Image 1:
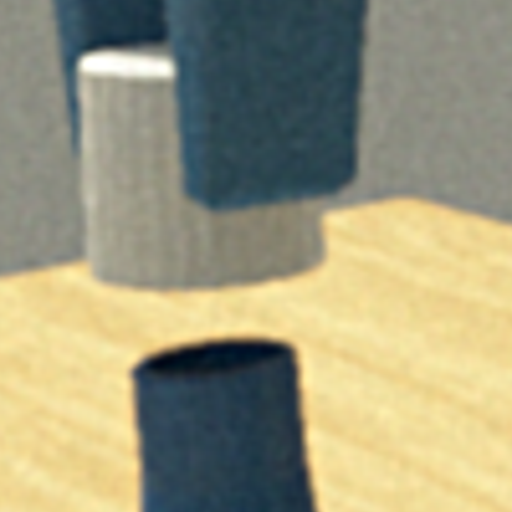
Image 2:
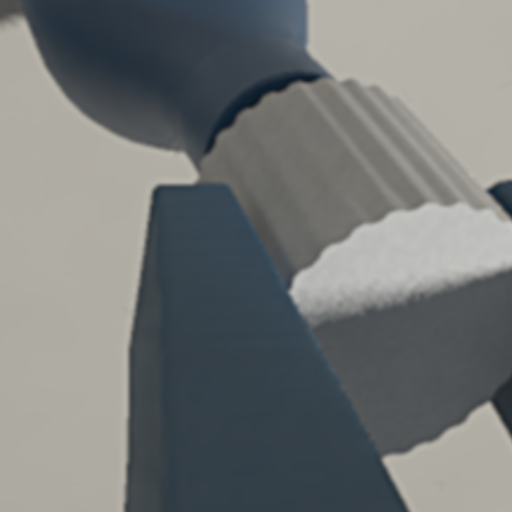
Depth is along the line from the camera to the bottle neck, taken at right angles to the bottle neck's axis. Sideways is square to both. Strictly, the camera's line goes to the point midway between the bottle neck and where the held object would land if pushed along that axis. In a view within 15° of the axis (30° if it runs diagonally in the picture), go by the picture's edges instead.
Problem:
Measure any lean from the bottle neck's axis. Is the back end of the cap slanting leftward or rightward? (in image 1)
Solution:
It slants rightward.
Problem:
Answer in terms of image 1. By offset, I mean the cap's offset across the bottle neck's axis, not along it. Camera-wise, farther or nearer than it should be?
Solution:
Nearer
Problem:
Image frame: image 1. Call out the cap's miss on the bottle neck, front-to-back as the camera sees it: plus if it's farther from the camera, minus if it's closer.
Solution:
-0.8 mm
